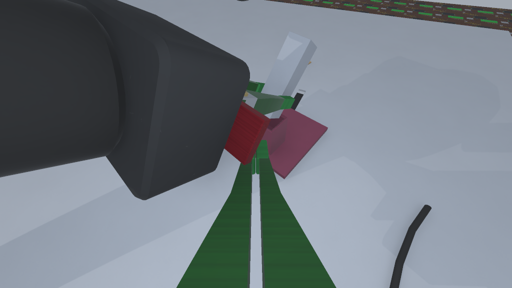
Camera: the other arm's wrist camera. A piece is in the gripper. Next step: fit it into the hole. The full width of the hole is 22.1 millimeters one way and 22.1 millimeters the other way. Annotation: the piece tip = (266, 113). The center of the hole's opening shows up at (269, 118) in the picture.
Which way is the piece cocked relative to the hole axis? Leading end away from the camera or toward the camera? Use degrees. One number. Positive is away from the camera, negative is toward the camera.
-29
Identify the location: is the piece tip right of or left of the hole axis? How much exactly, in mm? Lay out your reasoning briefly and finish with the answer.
Leading end at (266, 113), hole at (269, 118)
Gap along the axis ≈ 7.6 mm
Pushed straight in, it lands at (266, 118)
Its miss has a component of 3.3 px left
Scale that way ≈ 0.93 px/mm
Offset = 3.3 / 0.93 = 3.5 mm
=> left, 3.5 mm
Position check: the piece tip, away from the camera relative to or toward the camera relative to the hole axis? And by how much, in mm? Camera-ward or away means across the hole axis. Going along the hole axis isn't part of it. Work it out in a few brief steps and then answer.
Leading end at (266, 113), hole at (269, 118)
Gap along the axis ≈ 7.6 mm
Pushed straight in, it lands at (266, 118)
Its miss has a component of 0.0 px away from the camera
Scale that way ≈ 0.67 px/mm
Offset = 0.0 / 0.67 = 0.0 mm
=> 0.0 mm
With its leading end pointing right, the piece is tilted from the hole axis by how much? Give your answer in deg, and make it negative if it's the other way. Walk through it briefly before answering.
Leading end at (266, 113)
50 mm back along its center line: (290, 66)
If it were straight, that would be at (267, 69)
The difference has a component of 24.5 px right
At about 1.14 px/mm, that's 24.5 / 1.14 = 21.5 mm
Its rear end leans asin(21.5 / 50) = 25° that way, so its leading end points left
=> -25
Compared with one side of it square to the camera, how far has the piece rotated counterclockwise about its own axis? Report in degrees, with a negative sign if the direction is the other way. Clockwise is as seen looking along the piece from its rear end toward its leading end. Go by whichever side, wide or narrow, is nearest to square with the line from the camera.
-25
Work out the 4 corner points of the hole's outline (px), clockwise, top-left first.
(255, 119), (268, 108), (284, 117), (271, 129)
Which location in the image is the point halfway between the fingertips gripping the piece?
(278, 95)
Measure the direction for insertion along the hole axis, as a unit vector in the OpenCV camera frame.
[0.05, 0.62, 0.79]
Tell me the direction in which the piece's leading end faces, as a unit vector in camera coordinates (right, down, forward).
[-0.42, 0.82, 0.39]
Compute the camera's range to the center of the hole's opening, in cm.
19.9 cm
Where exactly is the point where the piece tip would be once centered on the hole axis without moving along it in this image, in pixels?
(269, 113)
